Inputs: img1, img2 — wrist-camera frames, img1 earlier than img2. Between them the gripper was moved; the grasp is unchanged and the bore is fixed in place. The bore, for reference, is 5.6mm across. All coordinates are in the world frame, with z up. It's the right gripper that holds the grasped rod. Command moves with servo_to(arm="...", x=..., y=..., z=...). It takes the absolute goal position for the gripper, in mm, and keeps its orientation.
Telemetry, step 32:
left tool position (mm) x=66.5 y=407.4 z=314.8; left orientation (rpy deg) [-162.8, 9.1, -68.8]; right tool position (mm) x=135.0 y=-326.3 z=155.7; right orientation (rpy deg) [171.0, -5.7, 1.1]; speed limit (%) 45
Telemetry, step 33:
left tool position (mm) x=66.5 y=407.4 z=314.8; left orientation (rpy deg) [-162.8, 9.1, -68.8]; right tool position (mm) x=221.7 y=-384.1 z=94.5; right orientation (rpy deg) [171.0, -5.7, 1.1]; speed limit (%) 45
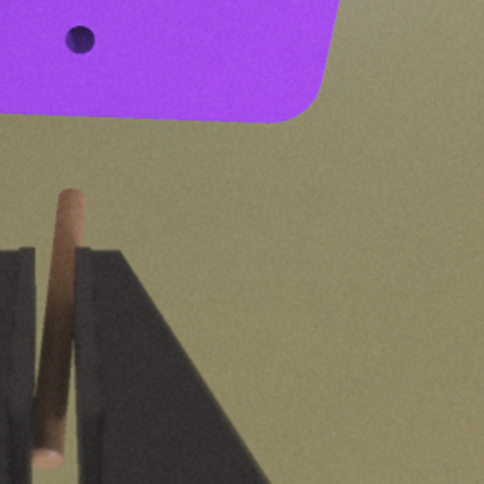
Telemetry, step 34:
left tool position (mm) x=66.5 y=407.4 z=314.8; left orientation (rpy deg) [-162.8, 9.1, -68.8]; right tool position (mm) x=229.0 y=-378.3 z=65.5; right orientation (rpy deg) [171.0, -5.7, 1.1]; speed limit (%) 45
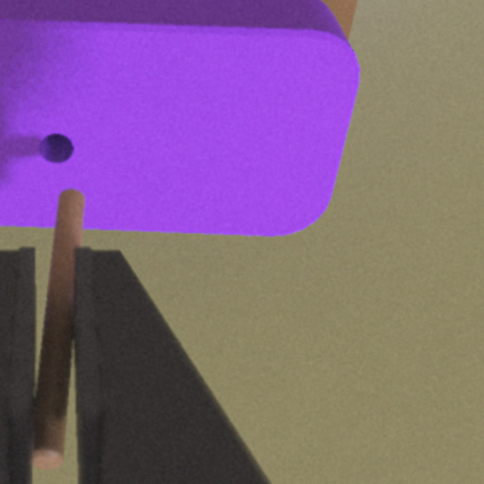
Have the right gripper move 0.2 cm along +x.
servo_to(arm="right", x=231.0, y=-378.3, z=65.5)
